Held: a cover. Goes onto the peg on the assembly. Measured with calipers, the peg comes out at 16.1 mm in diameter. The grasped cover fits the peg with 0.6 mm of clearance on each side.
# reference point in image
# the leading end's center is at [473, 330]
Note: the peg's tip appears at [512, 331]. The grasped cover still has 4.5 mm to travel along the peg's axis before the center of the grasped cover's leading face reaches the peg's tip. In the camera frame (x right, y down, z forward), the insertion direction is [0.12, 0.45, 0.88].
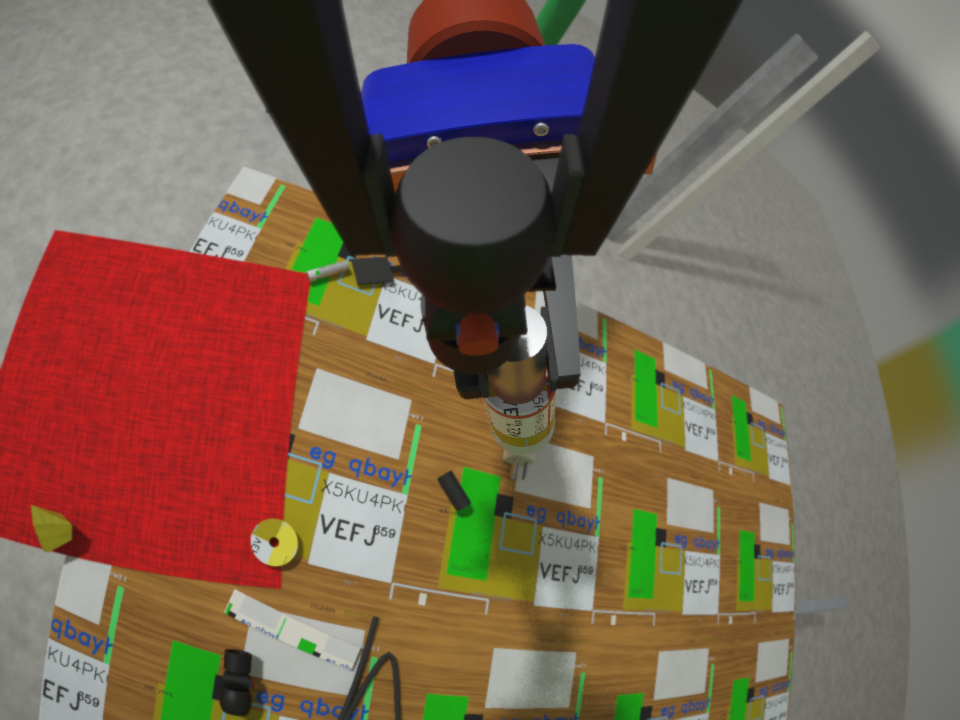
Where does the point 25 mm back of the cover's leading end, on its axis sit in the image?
[473, 275]
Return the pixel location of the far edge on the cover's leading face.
[467, 290]
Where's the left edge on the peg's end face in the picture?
[479, 337]
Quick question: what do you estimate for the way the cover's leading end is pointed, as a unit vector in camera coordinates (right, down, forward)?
[-0.01, 0.34, 0.94]
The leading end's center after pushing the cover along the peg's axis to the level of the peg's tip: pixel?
[475, 340]
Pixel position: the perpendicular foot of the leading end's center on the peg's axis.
[511, 321]
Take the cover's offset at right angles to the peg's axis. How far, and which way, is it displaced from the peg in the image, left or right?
9 mm left
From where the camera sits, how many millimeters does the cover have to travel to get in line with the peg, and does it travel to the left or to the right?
9 mm, to the right
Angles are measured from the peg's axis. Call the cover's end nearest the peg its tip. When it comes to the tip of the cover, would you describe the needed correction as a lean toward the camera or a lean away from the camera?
Toward
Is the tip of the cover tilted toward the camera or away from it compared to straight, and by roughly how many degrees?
Away from the camera, 8°
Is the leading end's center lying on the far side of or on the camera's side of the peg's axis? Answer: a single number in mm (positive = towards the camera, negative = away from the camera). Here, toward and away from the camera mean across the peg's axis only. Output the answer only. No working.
0
